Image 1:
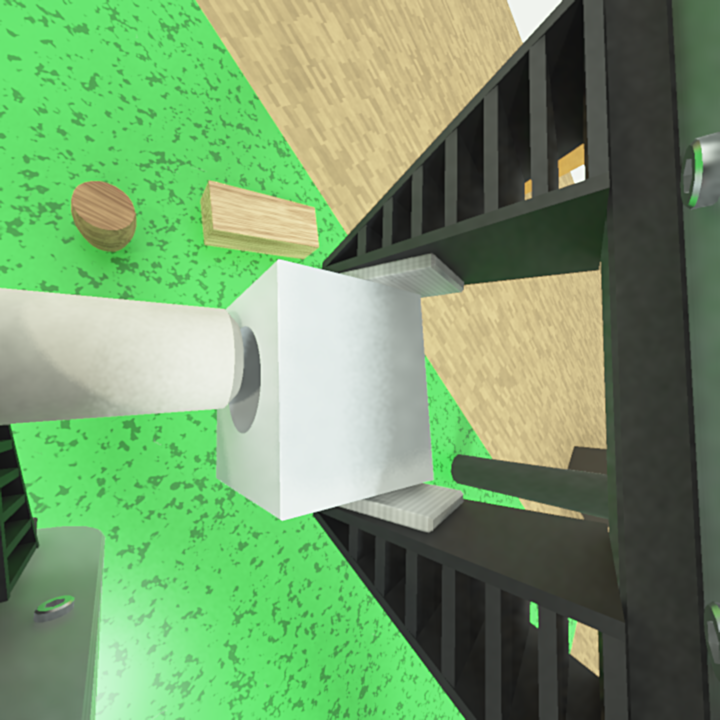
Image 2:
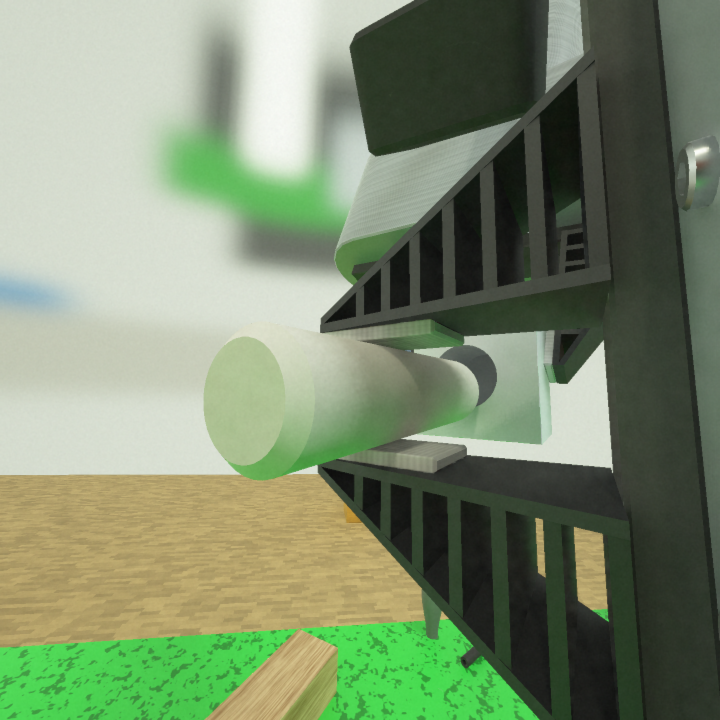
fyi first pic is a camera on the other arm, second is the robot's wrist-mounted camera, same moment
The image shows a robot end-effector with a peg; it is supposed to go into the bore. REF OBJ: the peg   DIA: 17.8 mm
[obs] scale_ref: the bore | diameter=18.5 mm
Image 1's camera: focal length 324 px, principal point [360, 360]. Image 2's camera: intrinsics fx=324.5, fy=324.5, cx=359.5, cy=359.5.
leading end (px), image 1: [232, 358]
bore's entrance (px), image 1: [242, 379]
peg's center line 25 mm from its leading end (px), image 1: [46, 356]
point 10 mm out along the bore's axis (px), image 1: [176, 378]
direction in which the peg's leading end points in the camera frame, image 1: [0.81, 0.01, 0.58]
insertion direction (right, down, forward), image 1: [0.80, 0.04, 0.60]
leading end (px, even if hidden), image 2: [449, 390]
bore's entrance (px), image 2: [463, 376]
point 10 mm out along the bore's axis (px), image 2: [451, 374]
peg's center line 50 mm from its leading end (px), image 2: [354, 395]
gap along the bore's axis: 0.4 mm
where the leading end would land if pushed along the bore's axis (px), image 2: [449, 391]
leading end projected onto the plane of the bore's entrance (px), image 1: [235, 358]
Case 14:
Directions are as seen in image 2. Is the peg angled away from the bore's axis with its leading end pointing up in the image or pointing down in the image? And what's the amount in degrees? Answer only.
up, 1°
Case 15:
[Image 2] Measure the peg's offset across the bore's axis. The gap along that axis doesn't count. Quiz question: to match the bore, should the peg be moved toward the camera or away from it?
Toward it
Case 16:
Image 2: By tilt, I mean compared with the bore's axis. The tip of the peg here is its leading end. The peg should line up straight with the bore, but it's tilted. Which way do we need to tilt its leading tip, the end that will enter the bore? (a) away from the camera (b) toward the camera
b
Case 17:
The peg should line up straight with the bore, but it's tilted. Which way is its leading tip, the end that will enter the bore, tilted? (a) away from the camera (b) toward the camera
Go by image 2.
a
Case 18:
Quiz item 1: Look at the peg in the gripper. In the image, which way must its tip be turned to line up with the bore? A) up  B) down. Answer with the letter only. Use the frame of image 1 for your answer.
B
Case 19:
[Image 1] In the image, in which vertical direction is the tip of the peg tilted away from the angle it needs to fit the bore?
Up
